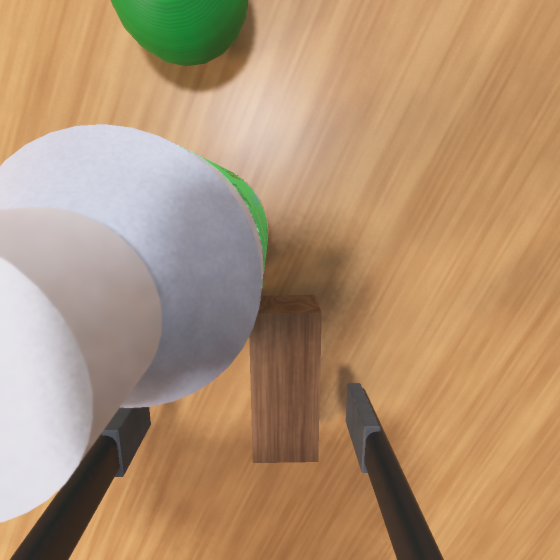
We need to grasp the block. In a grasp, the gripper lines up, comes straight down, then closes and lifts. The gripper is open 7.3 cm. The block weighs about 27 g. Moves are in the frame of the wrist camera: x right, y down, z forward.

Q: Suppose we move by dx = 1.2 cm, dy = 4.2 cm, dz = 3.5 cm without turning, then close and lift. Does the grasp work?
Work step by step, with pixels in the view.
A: Open fingertips: [202, 467] and [357, 465]
Their height above the table: 1.1 cm
Way in: clear.
Between the pads: nothing. They close 0.7 cm to the side of it.
Answer: No
